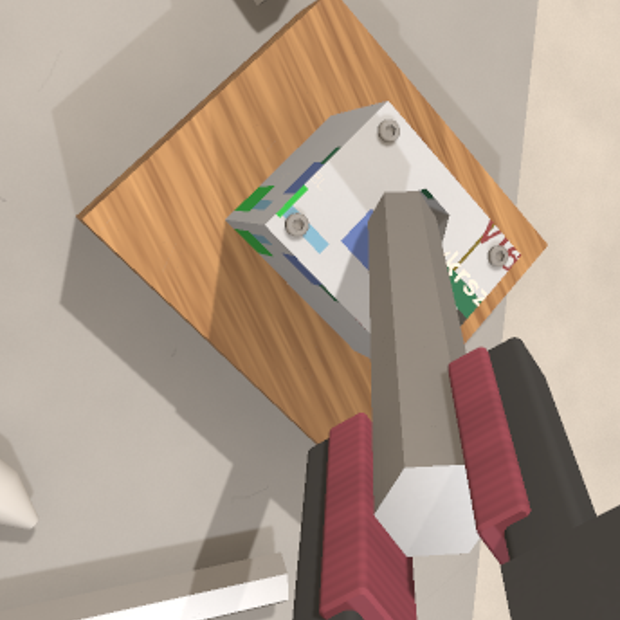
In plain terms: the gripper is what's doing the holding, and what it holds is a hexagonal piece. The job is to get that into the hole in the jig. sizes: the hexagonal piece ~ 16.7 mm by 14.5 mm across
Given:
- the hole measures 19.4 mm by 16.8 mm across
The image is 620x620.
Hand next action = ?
Swing the hexagonal piece's rear end 22° up in the image and 19° away from the camera, pivoting on its tip. Turn it 8° counterclockwise, as seen from its rear end. Shift the hexagonal piece 1.0 mm down in the image and 8.6 mm away from the camera. Then push it straight in.
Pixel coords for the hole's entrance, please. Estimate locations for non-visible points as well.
[417, 224]
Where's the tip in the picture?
[402, 219]
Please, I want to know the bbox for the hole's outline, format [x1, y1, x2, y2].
[384, 189, 448, 259]
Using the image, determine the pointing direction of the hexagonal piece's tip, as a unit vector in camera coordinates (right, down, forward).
[-0.06, -0.35, 0.94]
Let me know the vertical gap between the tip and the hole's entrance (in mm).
9.8 mm
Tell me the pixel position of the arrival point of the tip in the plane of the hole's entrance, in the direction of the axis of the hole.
[386, 218]
